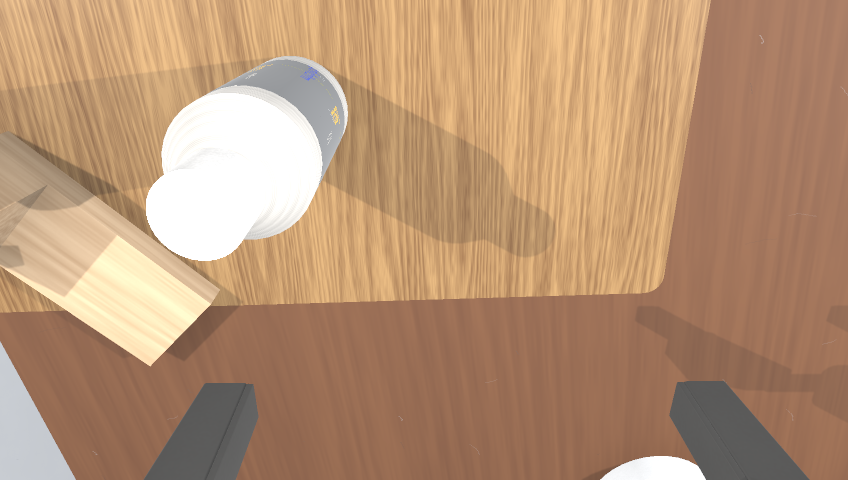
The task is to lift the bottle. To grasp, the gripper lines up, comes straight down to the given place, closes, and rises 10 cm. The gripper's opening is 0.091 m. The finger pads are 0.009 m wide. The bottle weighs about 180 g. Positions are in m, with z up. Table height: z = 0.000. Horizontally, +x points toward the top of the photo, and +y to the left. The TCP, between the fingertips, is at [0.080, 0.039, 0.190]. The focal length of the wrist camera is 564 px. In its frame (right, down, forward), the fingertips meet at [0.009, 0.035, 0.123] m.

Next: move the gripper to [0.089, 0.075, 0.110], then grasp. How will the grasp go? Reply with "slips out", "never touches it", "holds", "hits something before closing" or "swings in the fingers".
hits something before closing

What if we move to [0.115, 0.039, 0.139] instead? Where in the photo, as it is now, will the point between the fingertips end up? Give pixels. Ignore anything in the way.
[455, 175]

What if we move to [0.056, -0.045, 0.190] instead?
[814, 477]

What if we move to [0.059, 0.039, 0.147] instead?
[450, 359]

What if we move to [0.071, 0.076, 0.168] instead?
[313, 370]

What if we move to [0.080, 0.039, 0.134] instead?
[451, 276]

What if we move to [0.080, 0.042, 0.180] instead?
[447, 370]
